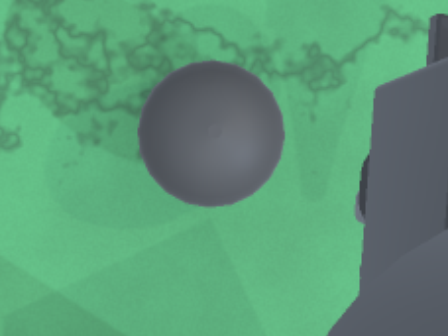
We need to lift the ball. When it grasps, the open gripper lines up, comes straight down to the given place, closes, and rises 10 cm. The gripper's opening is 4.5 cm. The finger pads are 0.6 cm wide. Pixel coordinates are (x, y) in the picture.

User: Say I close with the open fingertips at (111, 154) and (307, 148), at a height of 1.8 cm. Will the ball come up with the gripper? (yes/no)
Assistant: yes
